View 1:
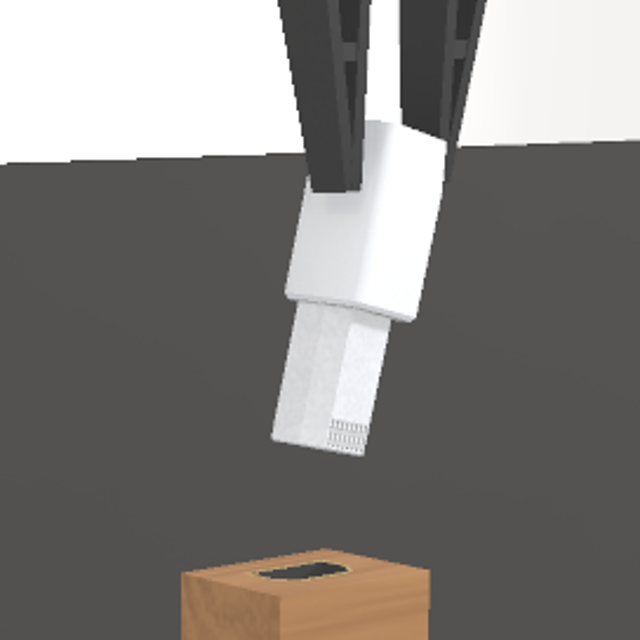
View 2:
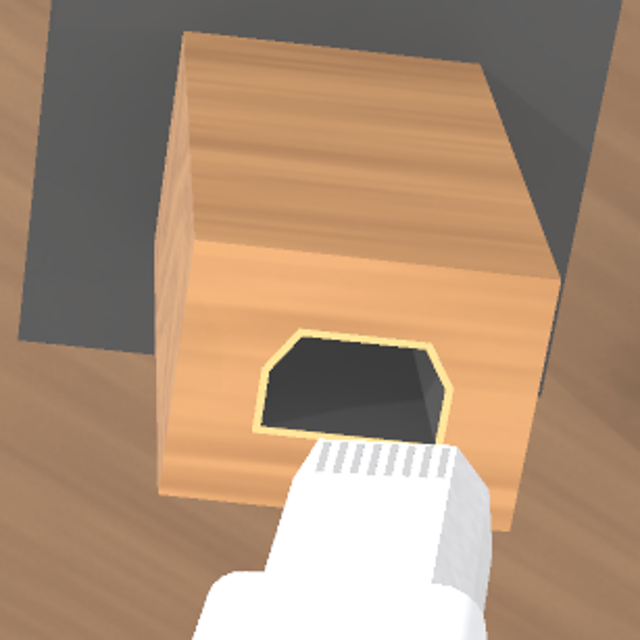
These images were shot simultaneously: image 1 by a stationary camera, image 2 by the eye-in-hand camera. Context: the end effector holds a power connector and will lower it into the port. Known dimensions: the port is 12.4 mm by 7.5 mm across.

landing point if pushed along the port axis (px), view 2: [364, 351]
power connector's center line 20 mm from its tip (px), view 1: [353, 291]
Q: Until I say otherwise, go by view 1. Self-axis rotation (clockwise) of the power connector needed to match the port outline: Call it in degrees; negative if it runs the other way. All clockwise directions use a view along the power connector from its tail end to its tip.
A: 12.4
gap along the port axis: 16.4 mm
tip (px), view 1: [321, 449]
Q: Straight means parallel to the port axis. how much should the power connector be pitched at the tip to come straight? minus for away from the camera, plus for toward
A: -8.9°
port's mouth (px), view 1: [304, 571]
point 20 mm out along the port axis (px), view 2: [387, 570]
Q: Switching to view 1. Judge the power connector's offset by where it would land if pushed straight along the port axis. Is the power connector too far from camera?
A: No
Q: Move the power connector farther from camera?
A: Yes
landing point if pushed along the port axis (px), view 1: [319, 575]
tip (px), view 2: [391, 492]
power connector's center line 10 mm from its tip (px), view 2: [369, 587]
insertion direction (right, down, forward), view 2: [0.01, -0.31, 0.95]
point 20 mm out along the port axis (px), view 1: [306, 418]
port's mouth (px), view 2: [355, 389]
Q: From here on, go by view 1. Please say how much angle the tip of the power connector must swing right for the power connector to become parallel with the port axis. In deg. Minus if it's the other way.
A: 10.7
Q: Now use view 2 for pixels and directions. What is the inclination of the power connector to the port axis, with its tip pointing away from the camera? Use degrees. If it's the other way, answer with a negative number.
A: 4.7
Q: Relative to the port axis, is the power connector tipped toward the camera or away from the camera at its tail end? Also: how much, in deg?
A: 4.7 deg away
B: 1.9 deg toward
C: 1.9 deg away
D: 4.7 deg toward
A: D
